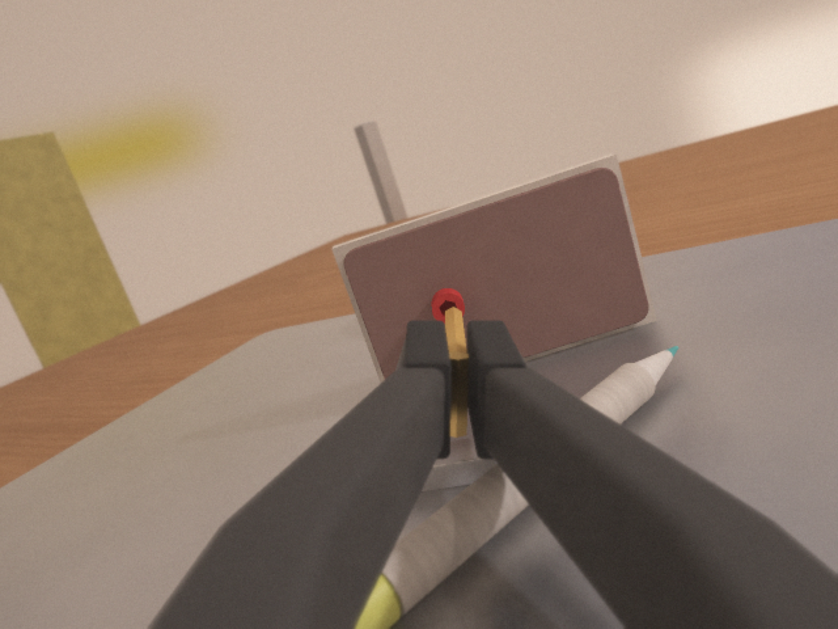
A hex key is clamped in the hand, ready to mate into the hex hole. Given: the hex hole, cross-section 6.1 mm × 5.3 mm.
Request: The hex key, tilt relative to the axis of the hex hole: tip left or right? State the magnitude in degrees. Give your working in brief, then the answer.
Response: Tip at (453, 315)
30 mm back along its center line: (455, 345)
If it were straight, that would be at (459, 344)
The difference has a component of 3.9 px left
At about 3.92 px/mm, that's 3.9 / 3.92 = 1.0 mm
Its tail end leans asin(1.0 / 30) = 2° that way, so its tip points right
So: right, 2 degrees
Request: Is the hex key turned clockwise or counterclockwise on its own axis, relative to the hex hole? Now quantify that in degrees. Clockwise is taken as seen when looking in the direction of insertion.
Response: clockwise, 18 degrees
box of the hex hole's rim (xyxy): [439, 300, 457, 317]
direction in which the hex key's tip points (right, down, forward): [0.03, -0.26, 0.97]
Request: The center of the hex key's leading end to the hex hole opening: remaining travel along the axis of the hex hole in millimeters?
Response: Unclear when looking along the axis: probably 0 to 17 mm. A look from the side would help.
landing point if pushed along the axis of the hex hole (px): (451, 308)
